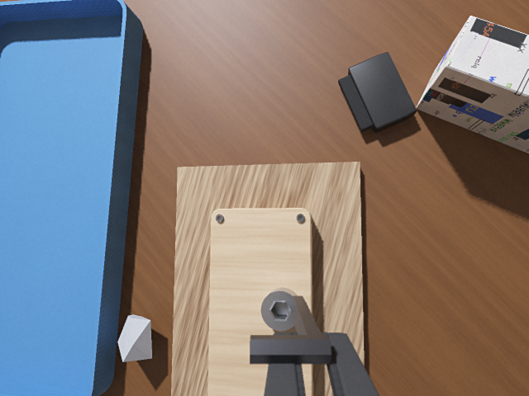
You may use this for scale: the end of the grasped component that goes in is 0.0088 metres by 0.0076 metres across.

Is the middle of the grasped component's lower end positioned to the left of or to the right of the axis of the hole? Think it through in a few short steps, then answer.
Leading end at (297, 303), hole at (280, 310)
Gap along the axis ≈ 5.5 mm
Pushed straight in, it lands at (298, 301)
Its miss has a component of 18.7 px right
Scale that way ≈ 2.0 px/mm
Offset = 18.7 / 2.0 = 9.4 mm
Final answer: Right

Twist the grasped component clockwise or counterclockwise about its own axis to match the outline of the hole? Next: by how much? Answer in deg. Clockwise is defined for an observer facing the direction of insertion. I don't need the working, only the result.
0°

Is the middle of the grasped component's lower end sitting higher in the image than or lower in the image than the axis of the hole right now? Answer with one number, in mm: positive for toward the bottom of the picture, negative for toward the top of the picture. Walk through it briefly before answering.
Leading end at (297, 303), hole at (280, 310)
Gap along the axis ≈ 5.5 mm
Pushed straight in, it lands at (298, 301)
Its miss has a component of 10.3 px toward the top of the picture
Scale that way ≈ 2.05 px/mm
Offset = 10.3 / 2.05 = 5.0 mm
Final answer: -5.0

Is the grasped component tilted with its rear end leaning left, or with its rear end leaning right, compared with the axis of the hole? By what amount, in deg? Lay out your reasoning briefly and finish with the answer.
Leading end at (297, 303)
50 mm back along its center line: (311, 339)
If it were straight, that would be at (285, 331)
The difference has a component of 25.5 px right
At about 2.91 px/mm, that's 25.5 / 2.91 = 8.8 mm
Its rear end leans asin(8.8 / 50) = 10° that way, so its leading end points left
Final answer: 10° right

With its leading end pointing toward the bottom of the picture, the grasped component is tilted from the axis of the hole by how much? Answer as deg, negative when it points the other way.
-3

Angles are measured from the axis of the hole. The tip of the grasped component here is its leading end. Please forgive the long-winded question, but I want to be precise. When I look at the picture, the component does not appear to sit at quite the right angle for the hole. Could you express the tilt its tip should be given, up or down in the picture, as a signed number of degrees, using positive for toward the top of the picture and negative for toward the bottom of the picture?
-3°

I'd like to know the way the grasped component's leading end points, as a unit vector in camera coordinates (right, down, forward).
[0.00, 0.05, 1.00]

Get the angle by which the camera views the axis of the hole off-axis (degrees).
14

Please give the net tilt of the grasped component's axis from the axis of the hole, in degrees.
10
